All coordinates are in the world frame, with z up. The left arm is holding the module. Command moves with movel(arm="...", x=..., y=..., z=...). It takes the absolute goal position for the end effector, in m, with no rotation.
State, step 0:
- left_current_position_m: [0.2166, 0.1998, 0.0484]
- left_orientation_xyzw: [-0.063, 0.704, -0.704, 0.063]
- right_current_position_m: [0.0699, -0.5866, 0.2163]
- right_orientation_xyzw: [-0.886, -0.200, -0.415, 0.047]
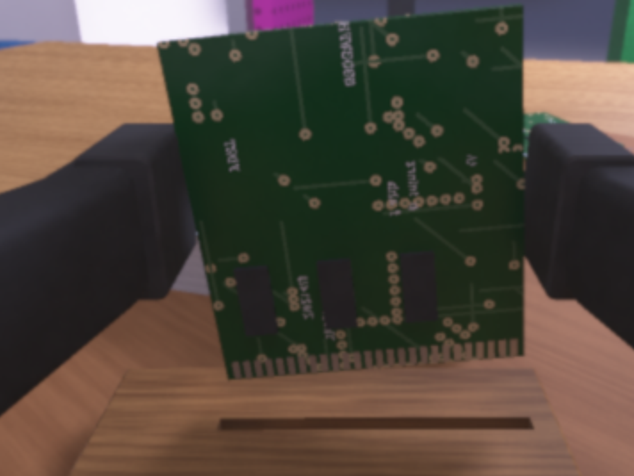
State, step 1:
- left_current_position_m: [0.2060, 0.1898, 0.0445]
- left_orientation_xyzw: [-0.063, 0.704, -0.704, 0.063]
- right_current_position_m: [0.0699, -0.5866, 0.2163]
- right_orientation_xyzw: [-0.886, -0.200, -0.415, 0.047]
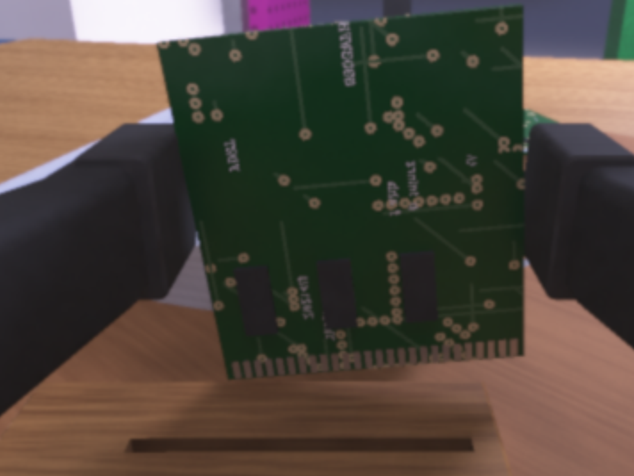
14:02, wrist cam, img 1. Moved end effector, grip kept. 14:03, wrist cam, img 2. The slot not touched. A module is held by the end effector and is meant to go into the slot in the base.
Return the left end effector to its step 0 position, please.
movel(arm="left", x=0.2166, y=0.1998, z=0.0484)
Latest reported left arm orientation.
[-0.063, 0.704, -0.704, 0.063]
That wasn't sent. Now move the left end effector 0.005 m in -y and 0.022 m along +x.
movel(arm="left", x=0.2280, y=0.1848, z=0.0445)
